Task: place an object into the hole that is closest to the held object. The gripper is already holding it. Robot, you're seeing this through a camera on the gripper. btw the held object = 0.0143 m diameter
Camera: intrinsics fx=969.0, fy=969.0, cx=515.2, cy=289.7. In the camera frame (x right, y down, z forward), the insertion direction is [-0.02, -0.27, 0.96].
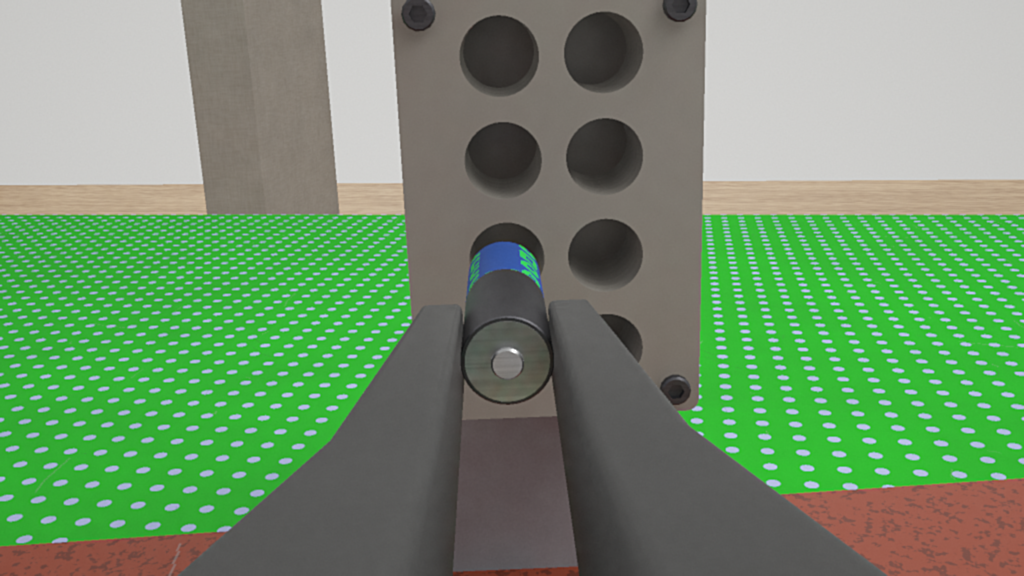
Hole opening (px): (506, 259)
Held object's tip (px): (504, 276)
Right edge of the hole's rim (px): (544, 259)
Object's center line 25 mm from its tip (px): (505, 312)
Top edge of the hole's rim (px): (506, 222)
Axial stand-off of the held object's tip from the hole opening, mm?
Hard to tell when looking along the axis: about 12 to 33 mm. A look from the side would settle it.
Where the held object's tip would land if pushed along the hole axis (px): (503, 258)
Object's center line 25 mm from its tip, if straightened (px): (505, 312)
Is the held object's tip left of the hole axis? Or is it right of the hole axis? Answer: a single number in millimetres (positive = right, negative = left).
-1
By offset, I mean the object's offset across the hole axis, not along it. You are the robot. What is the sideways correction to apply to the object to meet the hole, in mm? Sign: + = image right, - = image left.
+1 mm
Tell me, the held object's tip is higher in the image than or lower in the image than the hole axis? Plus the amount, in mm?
0 mm
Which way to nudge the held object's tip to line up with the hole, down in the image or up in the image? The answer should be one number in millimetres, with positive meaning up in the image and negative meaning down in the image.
0
